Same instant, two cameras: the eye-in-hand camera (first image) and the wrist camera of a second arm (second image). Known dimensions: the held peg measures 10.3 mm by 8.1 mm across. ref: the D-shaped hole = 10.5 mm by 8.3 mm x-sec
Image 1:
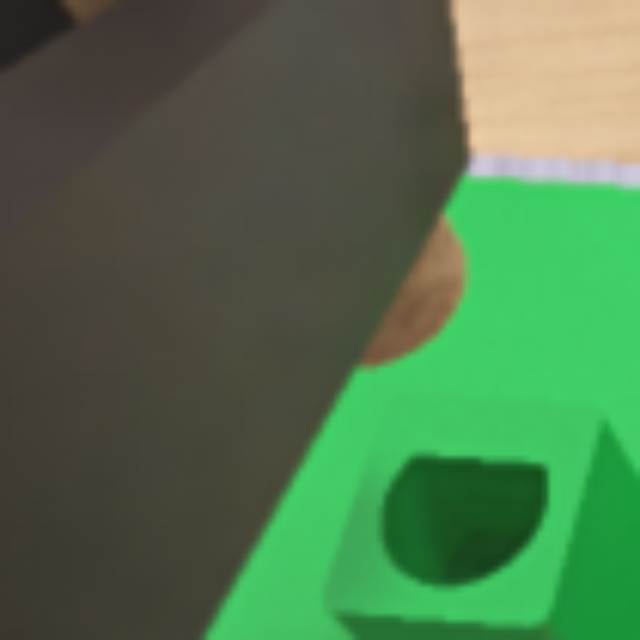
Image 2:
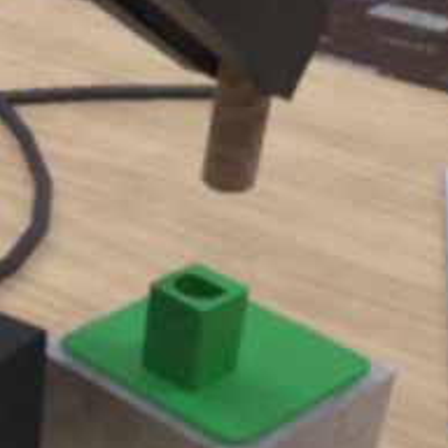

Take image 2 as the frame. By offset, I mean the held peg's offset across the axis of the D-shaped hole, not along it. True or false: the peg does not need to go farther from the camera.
True
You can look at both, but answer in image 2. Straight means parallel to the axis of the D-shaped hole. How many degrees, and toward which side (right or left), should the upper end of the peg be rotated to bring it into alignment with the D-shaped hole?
2° to the left
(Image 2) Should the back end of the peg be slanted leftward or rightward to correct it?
It should be slanted leftward.
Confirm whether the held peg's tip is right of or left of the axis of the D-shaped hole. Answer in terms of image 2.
Right
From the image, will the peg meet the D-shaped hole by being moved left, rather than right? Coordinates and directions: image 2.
Yes
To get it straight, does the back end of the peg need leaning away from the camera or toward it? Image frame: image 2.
Toward the camera
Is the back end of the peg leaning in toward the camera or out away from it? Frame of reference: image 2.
away
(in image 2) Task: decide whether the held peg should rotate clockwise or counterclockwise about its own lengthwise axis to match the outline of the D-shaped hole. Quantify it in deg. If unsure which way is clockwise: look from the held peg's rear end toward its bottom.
5° clockwise
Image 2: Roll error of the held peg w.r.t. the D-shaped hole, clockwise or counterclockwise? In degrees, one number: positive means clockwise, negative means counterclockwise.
-5
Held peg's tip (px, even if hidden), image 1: (380, 294)
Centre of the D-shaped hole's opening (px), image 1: (465, 505)
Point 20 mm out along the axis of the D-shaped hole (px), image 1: (363, 370)
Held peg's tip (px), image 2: (227, 184)
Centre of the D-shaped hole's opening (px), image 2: (199, 286)
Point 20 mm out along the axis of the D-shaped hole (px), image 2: (213, 191)
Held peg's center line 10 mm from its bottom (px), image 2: (236, 133)
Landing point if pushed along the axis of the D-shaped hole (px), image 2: (213, 277)
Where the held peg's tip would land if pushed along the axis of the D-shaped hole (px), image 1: (477, 433)
